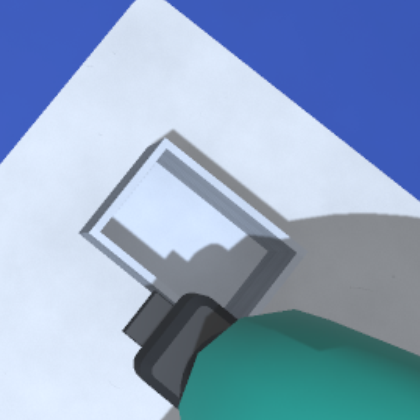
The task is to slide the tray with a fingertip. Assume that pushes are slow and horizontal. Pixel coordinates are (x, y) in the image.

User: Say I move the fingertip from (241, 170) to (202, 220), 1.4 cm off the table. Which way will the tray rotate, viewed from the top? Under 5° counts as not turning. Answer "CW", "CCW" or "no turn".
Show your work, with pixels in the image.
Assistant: In the image, it goes mostly down.
The center of mass is at (185, 241).
The push's line passes through the center of mass.
Pushing down, through the center of mass, slides it with almost no turn.
Answer: no turn
